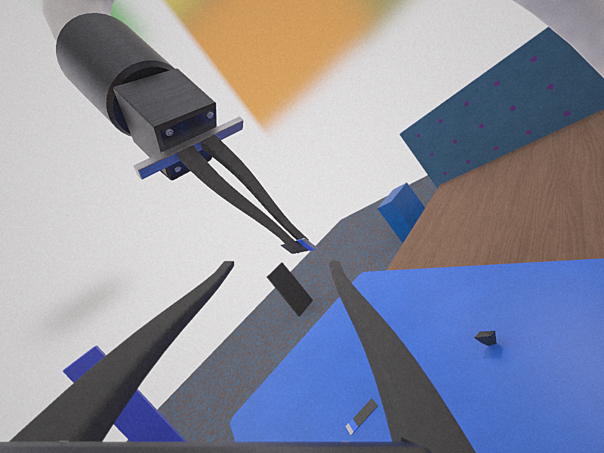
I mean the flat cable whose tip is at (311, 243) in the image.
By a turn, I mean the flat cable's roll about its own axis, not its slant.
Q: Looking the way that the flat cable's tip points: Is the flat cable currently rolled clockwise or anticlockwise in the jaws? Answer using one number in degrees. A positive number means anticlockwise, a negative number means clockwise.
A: -17.7
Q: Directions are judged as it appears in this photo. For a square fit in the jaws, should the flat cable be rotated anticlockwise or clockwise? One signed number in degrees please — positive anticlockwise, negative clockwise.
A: -17.7
